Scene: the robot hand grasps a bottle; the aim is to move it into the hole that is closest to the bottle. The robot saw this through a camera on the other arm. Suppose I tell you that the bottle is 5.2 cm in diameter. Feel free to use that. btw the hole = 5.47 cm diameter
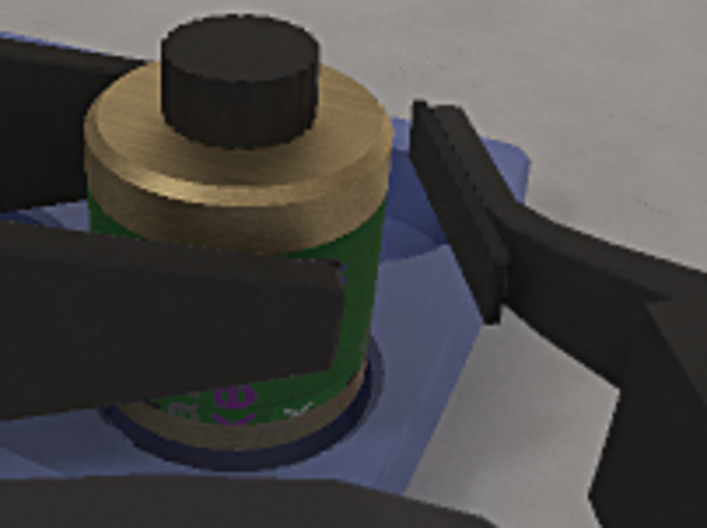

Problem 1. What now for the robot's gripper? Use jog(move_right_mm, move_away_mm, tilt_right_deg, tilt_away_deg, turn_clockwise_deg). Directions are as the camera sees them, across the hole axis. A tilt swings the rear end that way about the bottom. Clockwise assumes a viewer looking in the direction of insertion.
jog(0.6, 0.0, 0, 0, 0)
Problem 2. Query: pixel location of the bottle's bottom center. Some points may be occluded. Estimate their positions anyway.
(230, 362)
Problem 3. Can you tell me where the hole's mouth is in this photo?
(233, 363)
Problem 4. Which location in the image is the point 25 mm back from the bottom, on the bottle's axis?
(235, 258)
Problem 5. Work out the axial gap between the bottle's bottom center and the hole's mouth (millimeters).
0.2
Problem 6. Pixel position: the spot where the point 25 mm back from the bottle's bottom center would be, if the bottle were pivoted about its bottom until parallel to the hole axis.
(234, 258)
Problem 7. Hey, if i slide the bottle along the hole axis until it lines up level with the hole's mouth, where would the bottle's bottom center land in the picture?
(230, 362)
